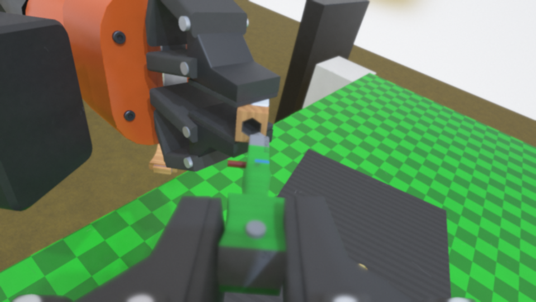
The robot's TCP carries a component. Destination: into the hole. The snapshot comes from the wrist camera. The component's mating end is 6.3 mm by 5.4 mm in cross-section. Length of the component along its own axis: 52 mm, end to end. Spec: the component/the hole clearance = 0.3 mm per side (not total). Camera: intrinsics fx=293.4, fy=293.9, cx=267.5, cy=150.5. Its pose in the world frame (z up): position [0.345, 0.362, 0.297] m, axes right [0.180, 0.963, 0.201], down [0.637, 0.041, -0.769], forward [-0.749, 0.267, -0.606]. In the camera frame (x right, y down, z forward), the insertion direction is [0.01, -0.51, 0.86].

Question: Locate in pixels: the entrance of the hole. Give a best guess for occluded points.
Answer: (251, 127)

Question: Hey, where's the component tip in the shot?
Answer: (258, 139)

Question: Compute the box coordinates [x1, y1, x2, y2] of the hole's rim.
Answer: [242, 118, 260, 136]

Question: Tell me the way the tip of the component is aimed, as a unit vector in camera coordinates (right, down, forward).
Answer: [0.00, -0.52, 0.86]

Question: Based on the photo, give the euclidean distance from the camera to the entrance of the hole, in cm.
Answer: 10.0 cm

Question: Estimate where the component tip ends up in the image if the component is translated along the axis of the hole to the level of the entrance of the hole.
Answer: (258, 136)

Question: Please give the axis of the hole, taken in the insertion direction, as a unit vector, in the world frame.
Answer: [-0.97, 0.22, -0.13]

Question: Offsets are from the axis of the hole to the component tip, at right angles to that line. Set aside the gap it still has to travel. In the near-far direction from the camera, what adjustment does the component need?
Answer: Move it nearer the camera.

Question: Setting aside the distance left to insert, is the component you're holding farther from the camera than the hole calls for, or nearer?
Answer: Farther

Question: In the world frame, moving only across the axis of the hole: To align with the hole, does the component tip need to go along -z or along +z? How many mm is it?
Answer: 2.8 mm +z

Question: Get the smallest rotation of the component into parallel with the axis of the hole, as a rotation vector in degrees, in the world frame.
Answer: [0, 0, -1]

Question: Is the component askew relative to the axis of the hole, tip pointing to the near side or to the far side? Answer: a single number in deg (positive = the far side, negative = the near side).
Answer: -1

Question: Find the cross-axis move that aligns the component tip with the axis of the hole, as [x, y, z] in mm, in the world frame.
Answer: [-1.0, -2.9, 2.8]

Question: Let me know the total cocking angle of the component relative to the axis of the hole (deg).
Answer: 1
